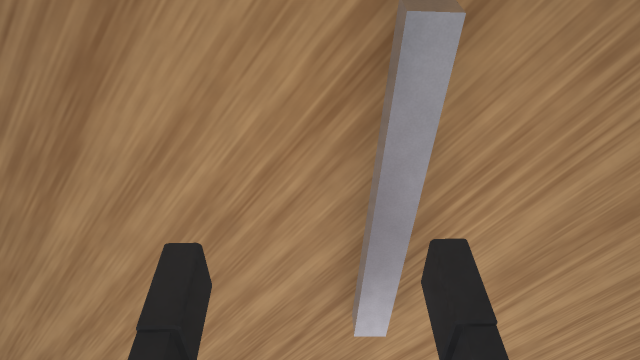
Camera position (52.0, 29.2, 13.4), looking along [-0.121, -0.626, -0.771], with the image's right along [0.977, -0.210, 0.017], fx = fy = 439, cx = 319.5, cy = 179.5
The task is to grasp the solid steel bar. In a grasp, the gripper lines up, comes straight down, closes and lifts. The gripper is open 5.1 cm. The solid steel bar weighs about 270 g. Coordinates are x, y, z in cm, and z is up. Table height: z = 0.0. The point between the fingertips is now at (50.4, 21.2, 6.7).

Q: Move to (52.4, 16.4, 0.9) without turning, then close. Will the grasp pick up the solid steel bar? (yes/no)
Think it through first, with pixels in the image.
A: Open fingertips: (327, 219) and (454, 217)
Their height above the table: 0.9 cm
Way in: clear.
The fingers overlap it by 0.4 cm from their tips.
Width at the pads: 1.6 cm
Once gripped, the pads press on it head-on.
Weight: about 270 g
Center of mass: (390, 211), 0.2 cm horizontally from the middle of where it's gripped
The pads can hold that.
Answer: yes
